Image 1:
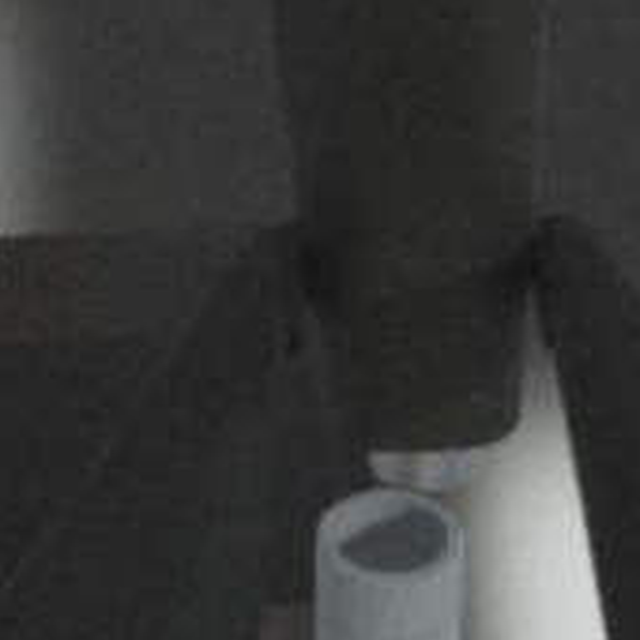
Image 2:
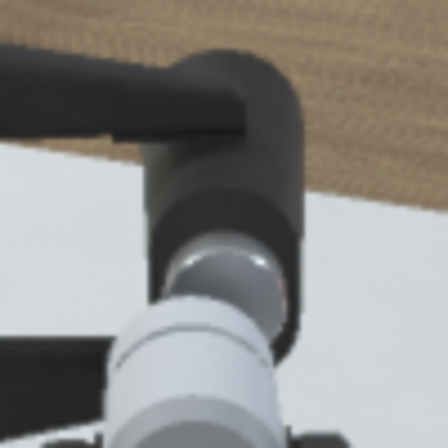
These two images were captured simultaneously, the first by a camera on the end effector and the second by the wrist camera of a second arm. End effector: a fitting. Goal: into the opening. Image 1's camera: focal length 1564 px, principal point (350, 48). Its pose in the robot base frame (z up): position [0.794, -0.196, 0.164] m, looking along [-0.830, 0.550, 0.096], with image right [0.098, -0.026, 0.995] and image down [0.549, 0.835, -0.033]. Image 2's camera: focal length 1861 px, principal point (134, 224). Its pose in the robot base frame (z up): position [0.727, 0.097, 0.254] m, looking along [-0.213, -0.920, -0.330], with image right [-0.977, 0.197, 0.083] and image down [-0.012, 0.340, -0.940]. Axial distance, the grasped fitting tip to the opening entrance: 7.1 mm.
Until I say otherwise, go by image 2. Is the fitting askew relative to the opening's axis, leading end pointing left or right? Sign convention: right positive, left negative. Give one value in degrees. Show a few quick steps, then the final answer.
Leading end at (224, 307)
50 mm back along its center line: (223, 177)
If it were straight, that would be at (212, 155)
The difference has a component of 10.0 px right
At about 8.1 px/mm, that's 10.0 / 8.1 = 1.2 mm
Its back end leans asin(1.2 / 50) = 1° that way, so its leading end points left
Answer: -1
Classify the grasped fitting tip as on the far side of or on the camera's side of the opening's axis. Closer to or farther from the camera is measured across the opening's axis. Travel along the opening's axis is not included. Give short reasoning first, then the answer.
Image 2: leading end at (224, 307), opening at (190, 372)
Image 1: leading end at (424, 459), opening at (389, 534)
Let g be the gap along the axis, d the offset away from image 2's camera, and s the offset to the right in image 2
s ≈ 3.6 mm
In image 2 it looks 6.2 mm out along the axis: 0.41 g - 0.91 d + 0.02 s = 6.2
In image 1 it looks 7.8 mm out along the axis: 0.78 g + 0.01 d + 0.62 s = 7.8
Solving: g = 7.2 mm, d = -3.5 mm
Answer: Camera's side
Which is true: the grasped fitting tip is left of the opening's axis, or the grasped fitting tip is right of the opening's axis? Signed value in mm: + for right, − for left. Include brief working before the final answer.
Leading end at (224, 307), opening at (190, 372)
Gap along the axis ≈ 7.1 mm
Pushed straight in, it lands at (226, 335)
Its miss has a component of 38.2 px right
Scale that way ≈ 10.55 px/mm
Offset = 38.2 / 10.55 = 3.6 mm
Answer: 3.6
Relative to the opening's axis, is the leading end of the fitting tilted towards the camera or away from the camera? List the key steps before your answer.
Leading end at (224, 307)
50 mm back along its center line: (223, 177)
If it were straight, that would be at (212, 155)
The difference has a component of 21.9 px away from the camera
At about 7.71 px/mm, that's 21.9 / 7.71 = 2.8 mm
Its back end leans asin(2.8 / 50) = 3° that way, so its leading end points towards the camera
Answer: Towards
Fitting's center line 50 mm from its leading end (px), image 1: (407, 22)
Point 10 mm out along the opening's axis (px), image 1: (391, 456)
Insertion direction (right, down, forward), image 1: [-0.01, 0.93, 0.36]
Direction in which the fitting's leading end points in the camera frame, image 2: [-0.04, 0.28, -0.96]
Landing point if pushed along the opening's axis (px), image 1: (423, 513)
